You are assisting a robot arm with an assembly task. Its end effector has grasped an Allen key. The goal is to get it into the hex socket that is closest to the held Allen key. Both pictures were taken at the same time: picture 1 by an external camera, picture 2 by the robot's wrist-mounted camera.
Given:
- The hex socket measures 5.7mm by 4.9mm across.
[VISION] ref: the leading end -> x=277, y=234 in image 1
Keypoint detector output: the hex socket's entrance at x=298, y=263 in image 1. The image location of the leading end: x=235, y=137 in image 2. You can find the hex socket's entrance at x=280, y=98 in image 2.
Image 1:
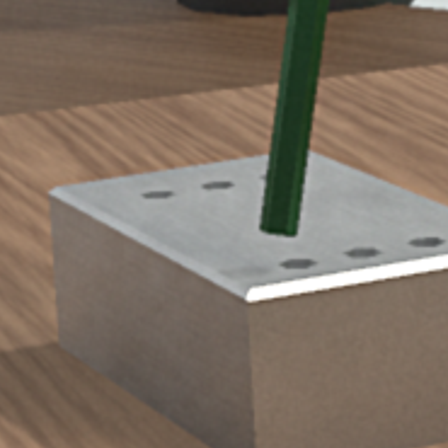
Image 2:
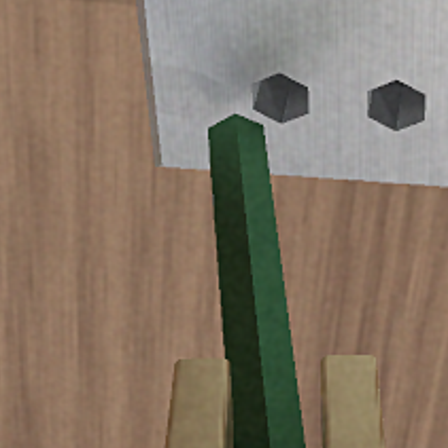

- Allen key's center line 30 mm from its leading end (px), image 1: x=307, y=17
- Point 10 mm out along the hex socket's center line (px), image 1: x=294, y=193
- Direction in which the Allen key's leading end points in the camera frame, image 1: [-0.13, 0.99, 0.03]
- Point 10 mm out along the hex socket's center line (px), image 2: x=262, y=174
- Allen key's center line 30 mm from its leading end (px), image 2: x=262, y=396
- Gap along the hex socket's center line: 4.8 mm
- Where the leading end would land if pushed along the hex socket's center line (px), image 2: x=245, y=102
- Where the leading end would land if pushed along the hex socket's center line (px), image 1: x=279, y=268

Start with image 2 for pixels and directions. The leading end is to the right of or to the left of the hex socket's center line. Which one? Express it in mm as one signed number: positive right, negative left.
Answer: -2.9

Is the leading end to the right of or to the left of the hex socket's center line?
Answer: Left

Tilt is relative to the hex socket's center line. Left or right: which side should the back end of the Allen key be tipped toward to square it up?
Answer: Left

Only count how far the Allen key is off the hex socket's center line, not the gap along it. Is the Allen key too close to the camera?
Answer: No.

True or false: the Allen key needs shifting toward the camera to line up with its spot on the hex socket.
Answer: True

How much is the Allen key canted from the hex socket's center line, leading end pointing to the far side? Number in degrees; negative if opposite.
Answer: 7

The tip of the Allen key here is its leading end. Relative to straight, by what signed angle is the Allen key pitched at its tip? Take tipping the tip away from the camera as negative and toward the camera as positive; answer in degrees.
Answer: -7°
